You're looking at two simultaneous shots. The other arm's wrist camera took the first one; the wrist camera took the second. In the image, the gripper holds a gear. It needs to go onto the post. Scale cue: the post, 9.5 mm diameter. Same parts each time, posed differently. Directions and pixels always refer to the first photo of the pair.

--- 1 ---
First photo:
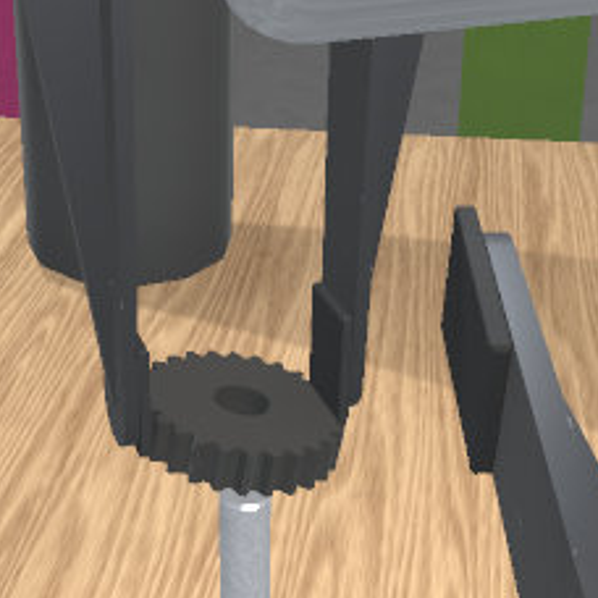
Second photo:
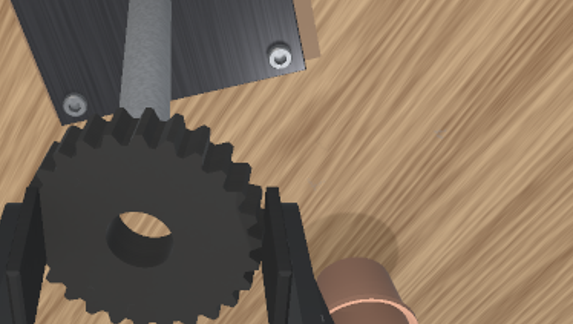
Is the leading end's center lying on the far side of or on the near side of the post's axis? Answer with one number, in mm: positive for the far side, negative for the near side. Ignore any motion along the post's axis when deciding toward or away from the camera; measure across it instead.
0.6
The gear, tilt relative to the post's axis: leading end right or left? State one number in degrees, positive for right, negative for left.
-11
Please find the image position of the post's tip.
(244, 492)

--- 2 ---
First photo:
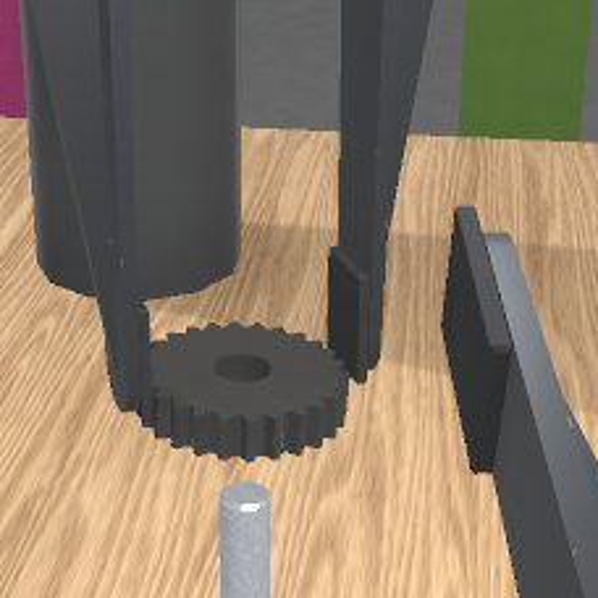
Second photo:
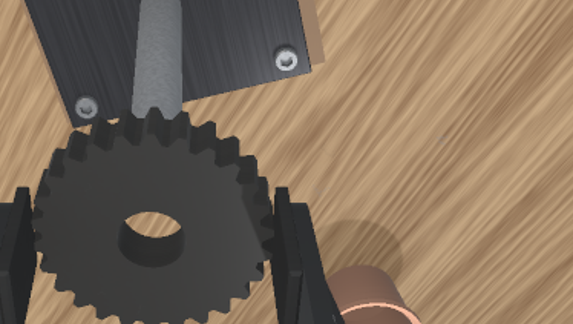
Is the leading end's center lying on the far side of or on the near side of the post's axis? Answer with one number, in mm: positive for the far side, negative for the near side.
1.5
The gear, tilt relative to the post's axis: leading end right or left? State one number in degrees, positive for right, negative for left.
-3
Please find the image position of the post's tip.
(244, 492)

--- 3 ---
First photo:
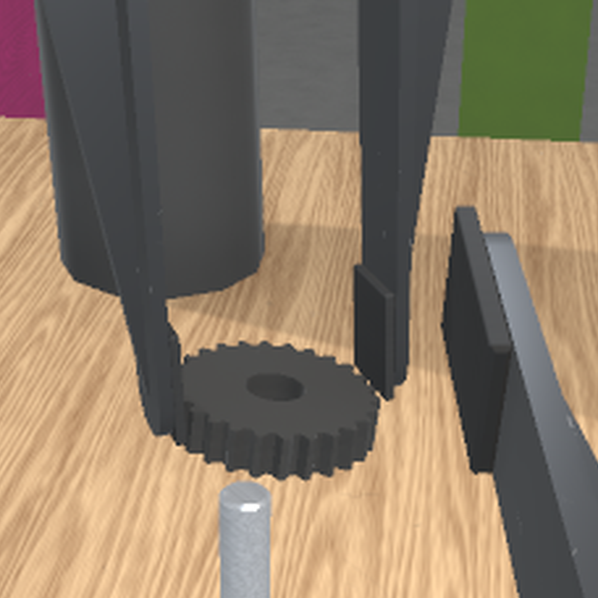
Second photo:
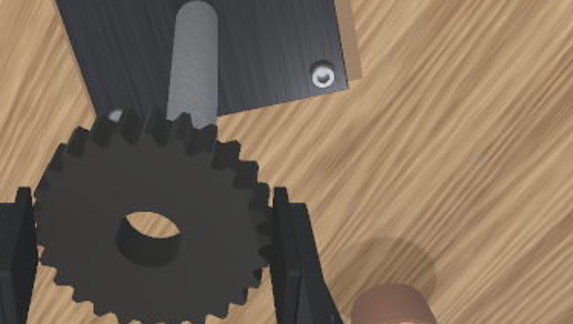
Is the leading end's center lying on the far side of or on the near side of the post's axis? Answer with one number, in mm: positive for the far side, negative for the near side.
1.8
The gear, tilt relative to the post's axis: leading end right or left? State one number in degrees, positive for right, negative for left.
-6
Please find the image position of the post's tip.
(244, 492)

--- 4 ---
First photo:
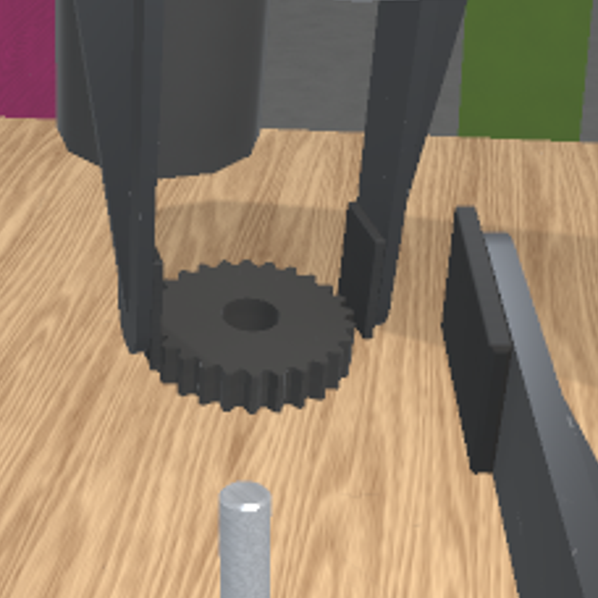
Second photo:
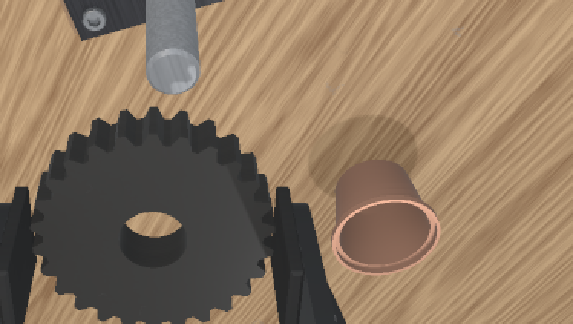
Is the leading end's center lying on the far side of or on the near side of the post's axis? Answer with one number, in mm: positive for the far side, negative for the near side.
10.5
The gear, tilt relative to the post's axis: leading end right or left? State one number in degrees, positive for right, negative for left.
-4
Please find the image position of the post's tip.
(244, 492)

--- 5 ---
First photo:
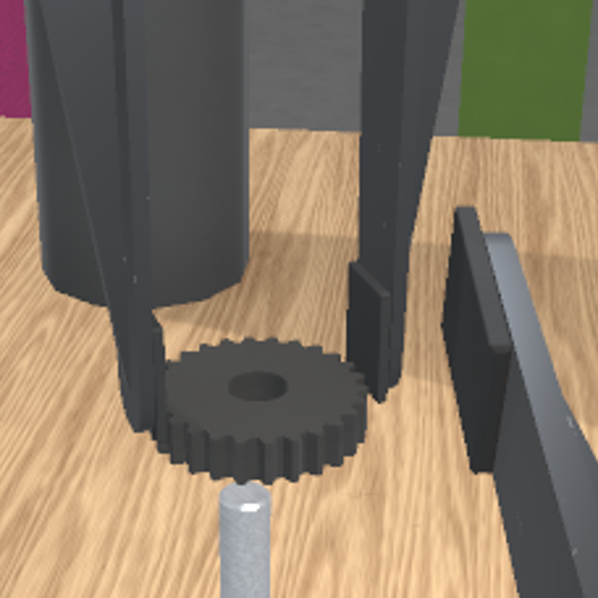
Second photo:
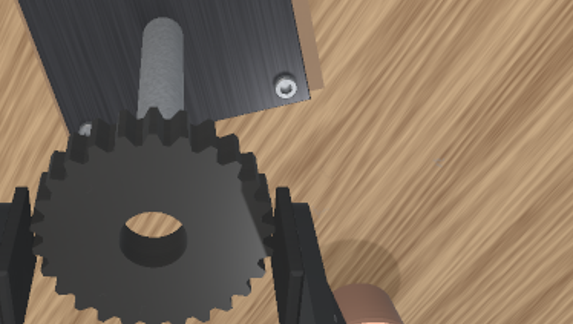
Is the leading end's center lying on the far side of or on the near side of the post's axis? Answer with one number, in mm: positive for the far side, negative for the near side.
-5.3
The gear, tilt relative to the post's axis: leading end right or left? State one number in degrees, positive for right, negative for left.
0
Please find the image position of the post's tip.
(244, 492)

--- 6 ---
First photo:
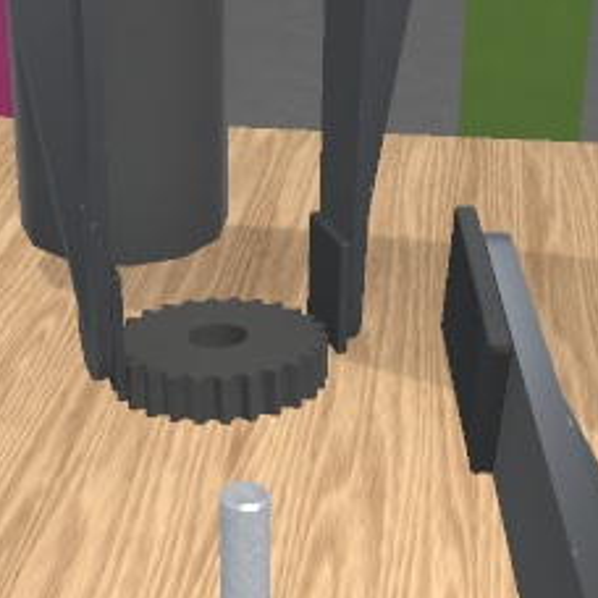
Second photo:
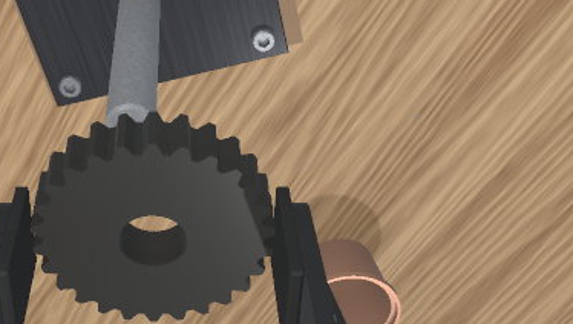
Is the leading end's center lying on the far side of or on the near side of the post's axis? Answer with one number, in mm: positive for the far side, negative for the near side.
-2.2
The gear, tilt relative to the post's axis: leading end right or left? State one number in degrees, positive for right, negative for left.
2
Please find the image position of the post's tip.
(244, 492)
